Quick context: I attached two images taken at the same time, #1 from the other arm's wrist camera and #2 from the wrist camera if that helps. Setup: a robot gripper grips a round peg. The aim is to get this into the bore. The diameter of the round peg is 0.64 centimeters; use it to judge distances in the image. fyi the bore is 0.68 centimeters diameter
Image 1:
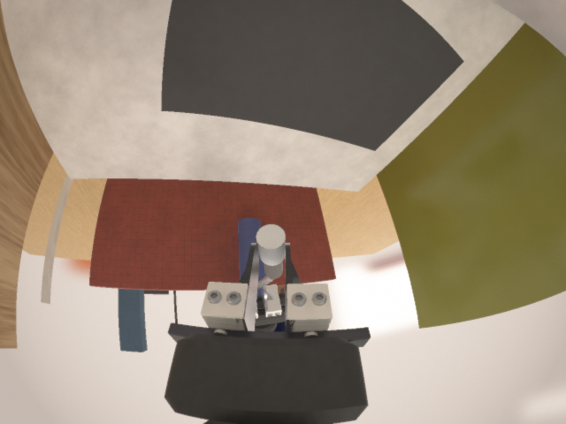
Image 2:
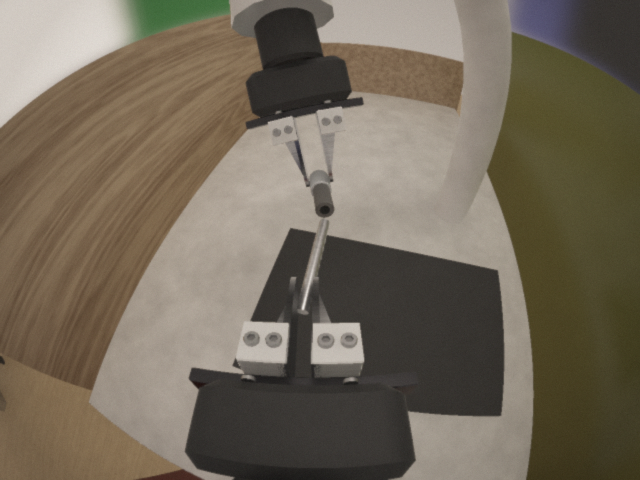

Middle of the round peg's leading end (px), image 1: (272, 275)
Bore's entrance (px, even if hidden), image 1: (273, 270)
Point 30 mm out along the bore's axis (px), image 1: (275, 284)
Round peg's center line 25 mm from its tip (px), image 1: (264, 281)
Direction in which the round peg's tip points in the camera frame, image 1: [0.31, -0.43, -0.85]
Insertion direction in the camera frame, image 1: [0.00, -0.60, -0.80]
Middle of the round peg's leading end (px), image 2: (324, 222)
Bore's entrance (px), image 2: (324, 210)
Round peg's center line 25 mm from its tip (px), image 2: (316, 255)
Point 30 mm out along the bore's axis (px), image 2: (330, 239)
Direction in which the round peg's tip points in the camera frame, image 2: [0.19, -0.79, 0.59]
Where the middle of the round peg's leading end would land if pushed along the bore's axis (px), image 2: (322, 211)
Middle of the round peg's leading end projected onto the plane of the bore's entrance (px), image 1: (271, 269)

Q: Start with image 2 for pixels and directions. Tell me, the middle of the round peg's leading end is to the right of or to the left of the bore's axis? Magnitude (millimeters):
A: 1.6 mm left

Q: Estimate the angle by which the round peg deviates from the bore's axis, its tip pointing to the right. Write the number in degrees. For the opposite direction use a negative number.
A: 18

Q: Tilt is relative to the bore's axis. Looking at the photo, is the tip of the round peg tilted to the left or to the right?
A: To the right.

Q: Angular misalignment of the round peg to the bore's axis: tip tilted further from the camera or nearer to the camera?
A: Nearer

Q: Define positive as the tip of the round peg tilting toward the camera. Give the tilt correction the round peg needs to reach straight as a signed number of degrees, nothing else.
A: -10

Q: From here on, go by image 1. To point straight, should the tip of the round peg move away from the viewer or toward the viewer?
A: away

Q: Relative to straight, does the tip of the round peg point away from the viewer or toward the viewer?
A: toward
